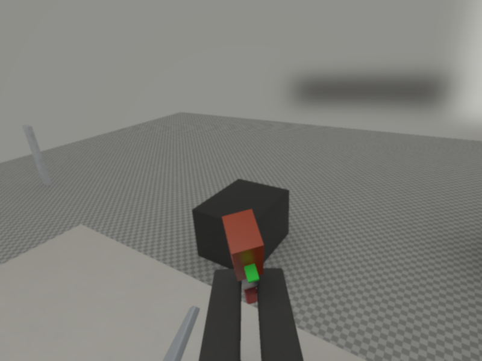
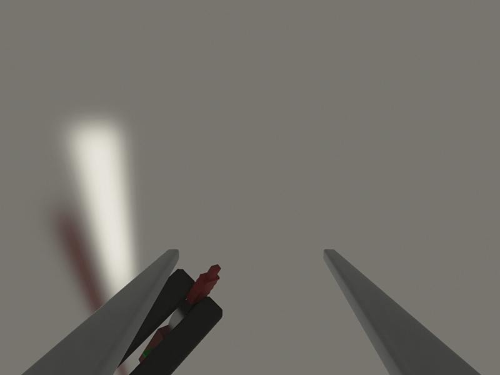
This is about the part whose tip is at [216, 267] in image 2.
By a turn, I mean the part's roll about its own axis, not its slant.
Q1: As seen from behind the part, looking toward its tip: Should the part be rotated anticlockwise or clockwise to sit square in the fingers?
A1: Clockwise
